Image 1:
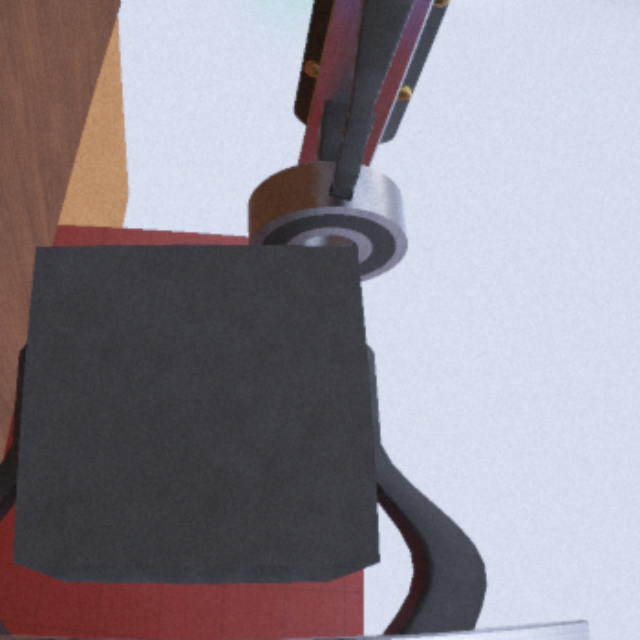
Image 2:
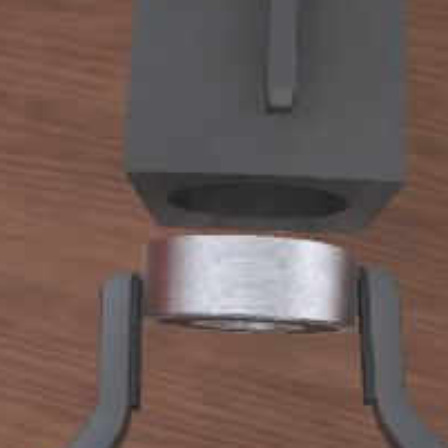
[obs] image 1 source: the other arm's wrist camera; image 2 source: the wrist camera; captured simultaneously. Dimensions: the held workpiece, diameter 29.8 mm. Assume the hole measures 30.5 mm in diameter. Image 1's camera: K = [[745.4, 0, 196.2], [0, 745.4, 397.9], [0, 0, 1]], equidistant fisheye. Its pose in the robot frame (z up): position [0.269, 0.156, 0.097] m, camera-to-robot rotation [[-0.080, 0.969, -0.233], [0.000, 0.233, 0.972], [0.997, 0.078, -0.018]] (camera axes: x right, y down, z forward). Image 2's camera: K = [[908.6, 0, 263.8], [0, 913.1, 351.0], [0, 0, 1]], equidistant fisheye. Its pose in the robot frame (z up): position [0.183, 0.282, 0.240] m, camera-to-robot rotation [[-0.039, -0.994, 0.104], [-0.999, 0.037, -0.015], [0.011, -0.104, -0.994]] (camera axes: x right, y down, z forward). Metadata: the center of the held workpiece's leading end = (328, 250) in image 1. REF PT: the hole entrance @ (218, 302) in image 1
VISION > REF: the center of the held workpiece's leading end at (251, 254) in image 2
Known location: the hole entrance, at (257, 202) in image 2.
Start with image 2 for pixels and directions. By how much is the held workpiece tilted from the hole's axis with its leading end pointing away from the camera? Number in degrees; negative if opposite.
1
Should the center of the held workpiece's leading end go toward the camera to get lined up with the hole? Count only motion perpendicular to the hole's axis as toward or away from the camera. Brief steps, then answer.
Image 2: leading end at (251, 254), hole at (257, 202)
Image 1: leading end at (328, 250), hole at (218, 302)
Let g be the gap along the axis, d the offset away from image 2's camera, and s the offset to the right in image 2
s ≈ -0.6 mm
In image 2 it looks 7.1 mm out along the axis: 0.98 g + 0.19 d = 7.1
In image 1 it looks 20.6 mm across the axis (right is positive): -1.0 d + 0.03 s = 20.6
Solving: g = 11.2 mm, d = -20.6 mm
Answer: no
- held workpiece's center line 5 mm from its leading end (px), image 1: (326, 227)
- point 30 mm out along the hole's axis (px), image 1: (216, 164)
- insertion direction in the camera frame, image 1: [0.00, 0.95, -0.30]
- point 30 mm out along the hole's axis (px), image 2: (250, 388)
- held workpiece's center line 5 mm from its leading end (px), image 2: (249, 289)
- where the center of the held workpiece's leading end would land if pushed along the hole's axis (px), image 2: (254, 175)
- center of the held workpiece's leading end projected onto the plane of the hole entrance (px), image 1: (332, 304)
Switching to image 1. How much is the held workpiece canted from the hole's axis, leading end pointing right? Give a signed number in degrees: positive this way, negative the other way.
-1
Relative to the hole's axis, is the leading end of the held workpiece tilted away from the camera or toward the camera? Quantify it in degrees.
toward, 1 degree
